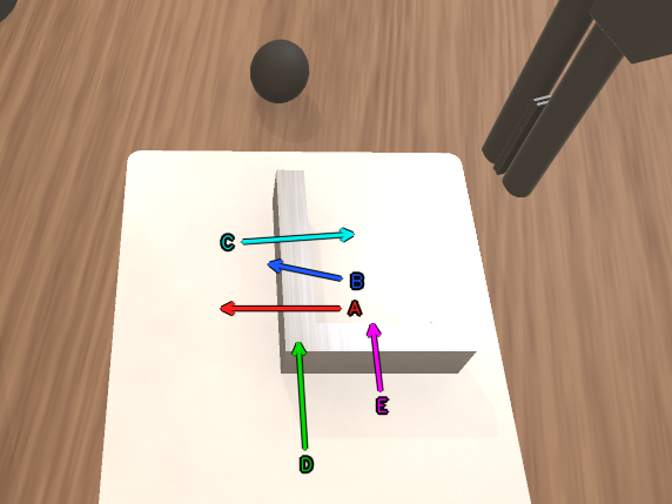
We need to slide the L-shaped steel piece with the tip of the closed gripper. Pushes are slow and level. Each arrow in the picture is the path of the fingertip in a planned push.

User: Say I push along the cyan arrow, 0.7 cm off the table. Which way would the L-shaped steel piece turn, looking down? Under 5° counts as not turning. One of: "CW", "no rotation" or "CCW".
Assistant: CW
